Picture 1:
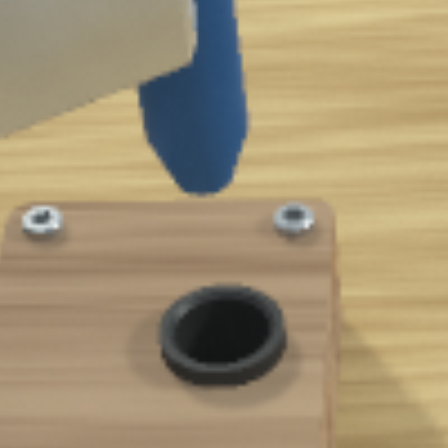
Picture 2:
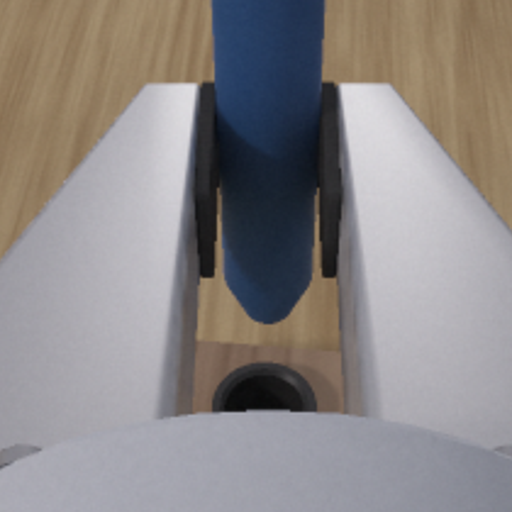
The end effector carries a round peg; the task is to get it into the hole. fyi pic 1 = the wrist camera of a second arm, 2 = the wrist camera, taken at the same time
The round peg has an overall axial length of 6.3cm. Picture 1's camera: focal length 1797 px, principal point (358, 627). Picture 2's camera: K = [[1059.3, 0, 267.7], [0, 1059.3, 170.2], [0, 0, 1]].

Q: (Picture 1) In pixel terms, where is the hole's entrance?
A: (221, 327)

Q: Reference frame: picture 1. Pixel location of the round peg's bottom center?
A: (204, 177)

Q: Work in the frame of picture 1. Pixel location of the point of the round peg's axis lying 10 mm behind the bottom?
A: (193, 105)

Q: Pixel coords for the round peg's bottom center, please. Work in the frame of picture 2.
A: (268, 304)

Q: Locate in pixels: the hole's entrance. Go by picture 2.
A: (264, 405)

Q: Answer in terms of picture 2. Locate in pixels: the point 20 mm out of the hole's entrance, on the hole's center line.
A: (263, 326)

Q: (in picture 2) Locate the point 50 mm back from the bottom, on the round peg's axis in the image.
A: (268, 11)

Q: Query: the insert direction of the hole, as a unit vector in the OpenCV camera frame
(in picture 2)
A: [0.00, 0.71, 0.70]

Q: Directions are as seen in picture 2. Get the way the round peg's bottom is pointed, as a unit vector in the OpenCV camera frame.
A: [0.00, 0.71, 0.71]

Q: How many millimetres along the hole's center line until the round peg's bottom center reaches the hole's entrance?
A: 24.3 mm

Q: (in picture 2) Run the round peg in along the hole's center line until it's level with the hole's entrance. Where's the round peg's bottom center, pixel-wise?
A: (268, 402)

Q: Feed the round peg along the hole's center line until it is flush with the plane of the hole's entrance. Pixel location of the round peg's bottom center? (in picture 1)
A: (226, 330)

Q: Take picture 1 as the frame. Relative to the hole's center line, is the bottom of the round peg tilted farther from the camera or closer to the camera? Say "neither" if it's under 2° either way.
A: neither

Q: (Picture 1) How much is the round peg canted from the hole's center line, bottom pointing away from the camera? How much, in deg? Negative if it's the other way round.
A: 0

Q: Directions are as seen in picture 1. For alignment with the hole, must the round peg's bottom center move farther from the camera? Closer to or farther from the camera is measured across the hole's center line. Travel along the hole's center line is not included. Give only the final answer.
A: Yes

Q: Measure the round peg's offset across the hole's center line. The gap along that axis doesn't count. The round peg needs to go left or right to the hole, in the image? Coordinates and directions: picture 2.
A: Left

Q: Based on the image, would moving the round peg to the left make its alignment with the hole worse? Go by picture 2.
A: No
